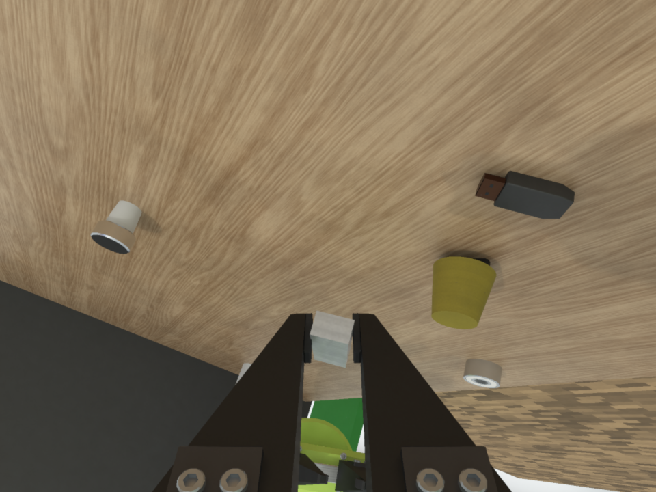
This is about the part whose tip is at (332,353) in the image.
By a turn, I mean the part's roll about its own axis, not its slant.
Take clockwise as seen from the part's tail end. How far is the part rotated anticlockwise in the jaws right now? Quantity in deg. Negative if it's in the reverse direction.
-15

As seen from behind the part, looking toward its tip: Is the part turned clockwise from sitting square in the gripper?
yes

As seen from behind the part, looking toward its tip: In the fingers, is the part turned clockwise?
yes
